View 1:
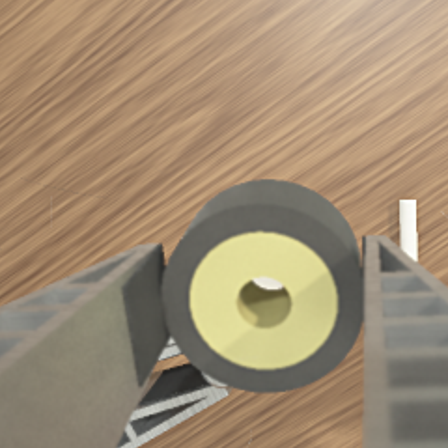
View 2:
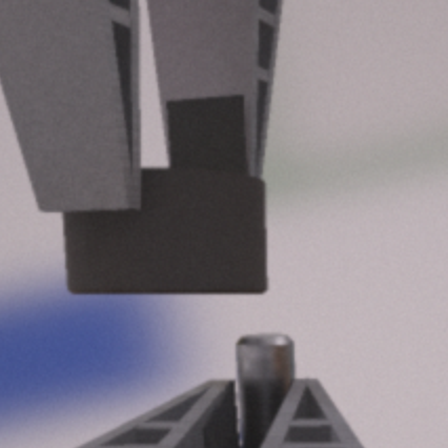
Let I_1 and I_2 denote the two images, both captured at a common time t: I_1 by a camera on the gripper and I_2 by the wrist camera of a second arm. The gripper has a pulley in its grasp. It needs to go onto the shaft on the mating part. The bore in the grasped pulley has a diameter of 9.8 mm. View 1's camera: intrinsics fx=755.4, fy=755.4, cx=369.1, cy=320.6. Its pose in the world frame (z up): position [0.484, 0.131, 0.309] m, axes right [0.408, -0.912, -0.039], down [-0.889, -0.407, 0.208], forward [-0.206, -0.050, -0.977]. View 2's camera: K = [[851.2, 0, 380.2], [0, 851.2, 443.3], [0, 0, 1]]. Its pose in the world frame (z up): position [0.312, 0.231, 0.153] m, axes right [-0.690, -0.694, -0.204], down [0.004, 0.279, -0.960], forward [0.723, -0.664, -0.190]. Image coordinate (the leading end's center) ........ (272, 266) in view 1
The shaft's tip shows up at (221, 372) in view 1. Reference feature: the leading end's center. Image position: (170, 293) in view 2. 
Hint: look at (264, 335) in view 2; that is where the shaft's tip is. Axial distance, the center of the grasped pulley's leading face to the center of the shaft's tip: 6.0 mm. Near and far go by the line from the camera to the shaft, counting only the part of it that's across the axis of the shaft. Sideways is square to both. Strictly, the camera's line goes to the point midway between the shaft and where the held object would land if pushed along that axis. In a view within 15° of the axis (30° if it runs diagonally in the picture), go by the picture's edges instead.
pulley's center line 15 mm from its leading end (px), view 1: (266, 292)
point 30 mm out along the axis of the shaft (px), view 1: (193, 443)
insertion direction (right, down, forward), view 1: [-0.01, -0.39, 0.92]
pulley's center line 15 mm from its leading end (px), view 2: (166, 210)
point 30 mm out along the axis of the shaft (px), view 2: (255, 141)
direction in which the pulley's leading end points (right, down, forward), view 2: [0.00, 0.98, 0.18]
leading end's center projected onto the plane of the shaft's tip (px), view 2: (172, 326)
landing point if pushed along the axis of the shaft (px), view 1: (275, 257)
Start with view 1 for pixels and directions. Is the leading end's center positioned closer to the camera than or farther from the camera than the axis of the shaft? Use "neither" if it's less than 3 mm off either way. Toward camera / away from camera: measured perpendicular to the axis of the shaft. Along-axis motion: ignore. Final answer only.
closer
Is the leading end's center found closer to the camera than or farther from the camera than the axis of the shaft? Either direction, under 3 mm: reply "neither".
closer
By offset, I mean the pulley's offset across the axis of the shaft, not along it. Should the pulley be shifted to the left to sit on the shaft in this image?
Yes
